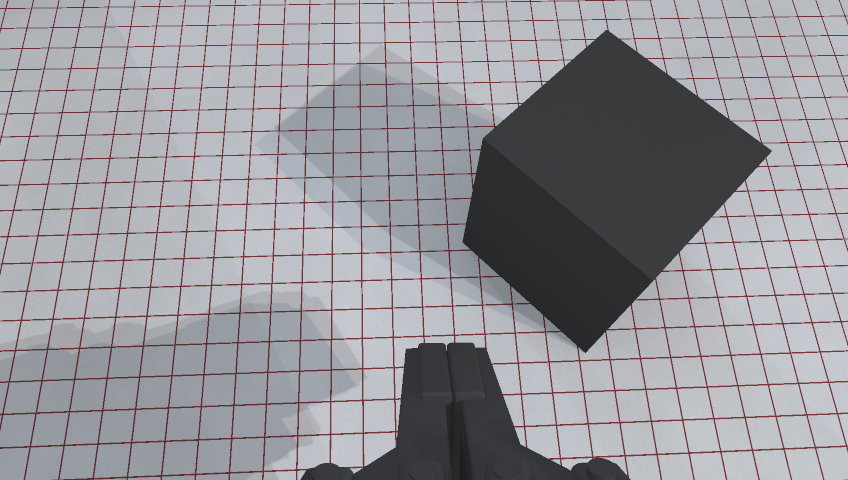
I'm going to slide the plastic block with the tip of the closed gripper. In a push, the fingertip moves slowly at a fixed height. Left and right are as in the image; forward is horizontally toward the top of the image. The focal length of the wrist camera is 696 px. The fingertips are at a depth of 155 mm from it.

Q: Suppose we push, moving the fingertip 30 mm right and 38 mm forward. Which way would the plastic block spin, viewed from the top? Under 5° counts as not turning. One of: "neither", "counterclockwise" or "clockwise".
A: neither
